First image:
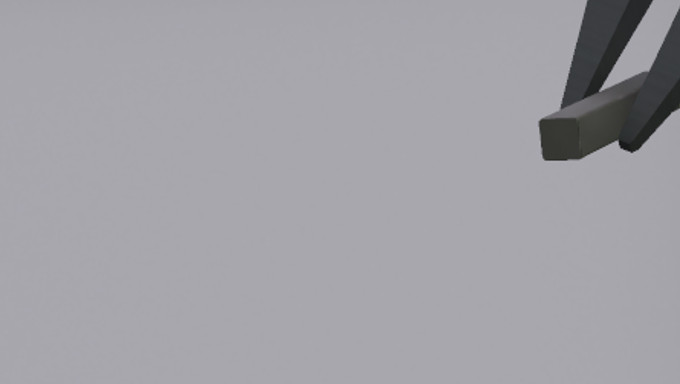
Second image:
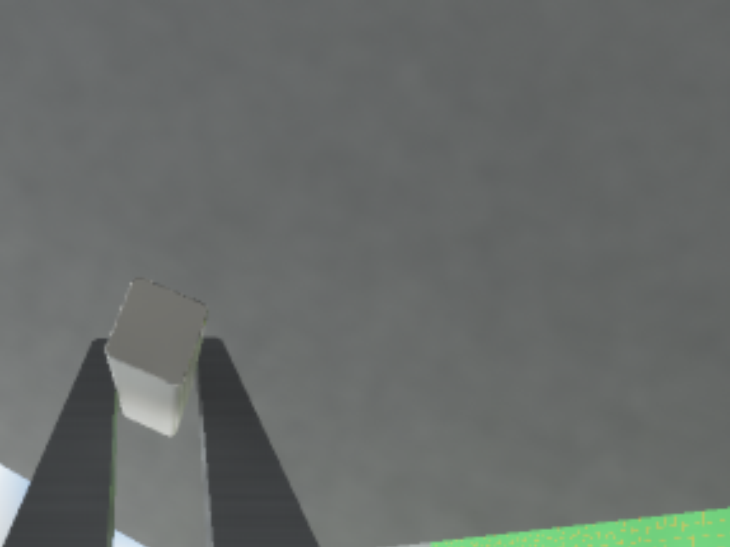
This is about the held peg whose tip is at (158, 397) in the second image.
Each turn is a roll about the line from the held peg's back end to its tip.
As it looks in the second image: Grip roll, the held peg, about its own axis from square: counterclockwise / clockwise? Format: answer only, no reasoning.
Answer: clockwise
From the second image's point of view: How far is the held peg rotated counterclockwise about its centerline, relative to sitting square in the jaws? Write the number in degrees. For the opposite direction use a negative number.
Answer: -22.6
